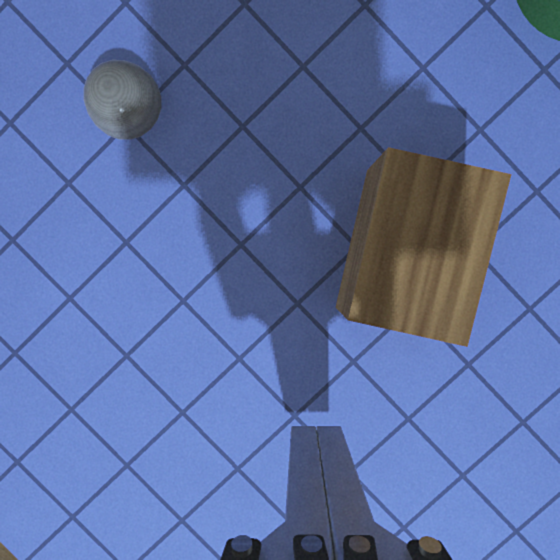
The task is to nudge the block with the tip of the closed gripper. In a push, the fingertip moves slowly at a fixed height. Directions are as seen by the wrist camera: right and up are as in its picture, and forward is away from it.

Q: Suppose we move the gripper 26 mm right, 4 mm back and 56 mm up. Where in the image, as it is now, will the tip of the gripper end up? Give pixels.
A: (391, 300)

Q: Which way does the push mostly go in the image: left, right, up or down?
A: up

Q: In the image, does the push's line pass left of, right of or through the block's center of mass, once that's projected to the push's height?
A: Through it

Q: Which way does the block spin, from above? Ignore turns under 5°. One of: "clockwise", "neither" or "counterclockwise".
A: neither
